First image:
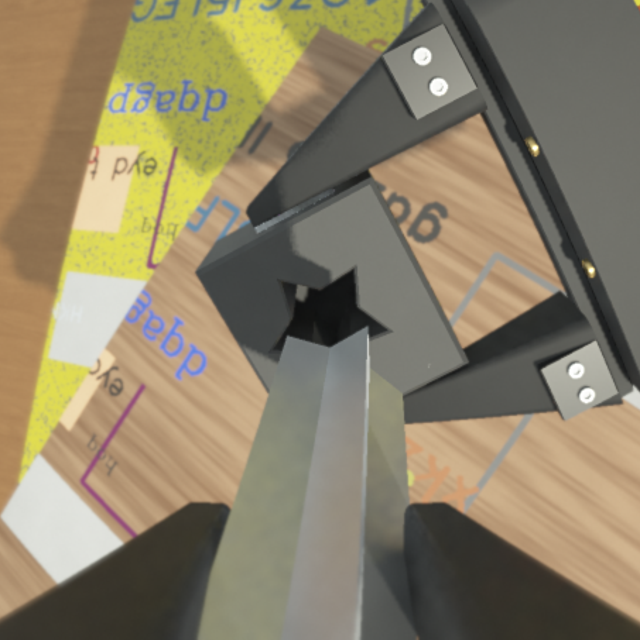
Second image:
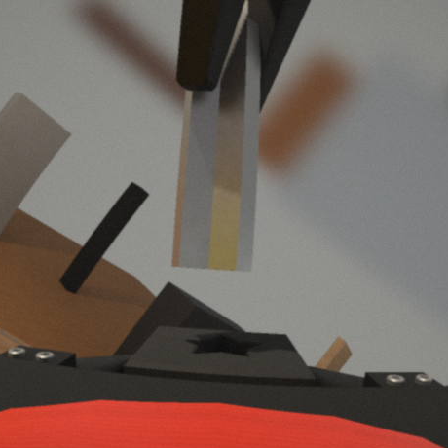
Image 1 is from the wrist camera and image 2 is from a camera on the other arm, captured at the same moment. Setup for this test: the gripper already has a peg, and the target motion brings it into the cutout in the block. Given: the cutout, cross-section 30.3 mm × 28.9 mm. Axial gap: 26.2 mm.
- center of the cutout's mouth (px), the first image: (326,323)
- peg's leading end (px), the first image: (335,382)
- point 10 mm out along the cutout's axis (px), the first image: (326,336)
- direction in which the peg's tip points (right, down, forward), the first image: [0.09, -0.25, 0.97]
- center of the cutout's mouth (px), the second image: (222,344)
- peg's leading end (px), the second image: (210,269)
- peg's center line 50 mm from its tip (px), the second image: (219,131)
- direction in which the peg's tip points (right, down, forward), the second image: [-0.07, 1.00, 0.06]
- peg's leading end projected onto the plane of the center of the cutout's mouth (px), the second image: (206,342)
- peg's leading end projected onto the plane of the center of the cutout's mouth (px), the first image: (334,343)

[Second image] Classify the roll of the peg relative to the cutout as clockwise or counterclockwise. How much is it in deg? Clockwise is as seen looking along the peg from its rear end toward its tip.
clockwise, 2°

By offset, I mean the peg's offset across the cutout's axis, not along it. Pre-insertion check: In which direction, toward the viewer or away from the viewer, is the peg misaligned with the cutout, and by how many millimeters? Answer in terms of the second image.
Away from the viewer, 0.9 mm

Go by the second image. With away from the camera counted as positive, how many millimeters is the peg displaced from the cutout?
0.9 mm

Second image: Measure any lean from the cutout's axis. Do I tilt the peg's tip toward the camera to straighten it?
No.

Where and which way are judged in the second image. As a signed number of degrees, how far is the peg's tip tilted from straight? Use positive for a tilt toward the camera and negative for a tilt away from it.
+3°

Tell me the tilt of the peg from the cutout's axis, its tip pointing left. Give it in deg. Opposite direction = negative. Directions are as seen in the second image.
1

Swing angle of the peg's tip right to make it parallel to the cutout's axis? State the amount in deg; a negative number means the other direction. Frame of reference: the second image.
1
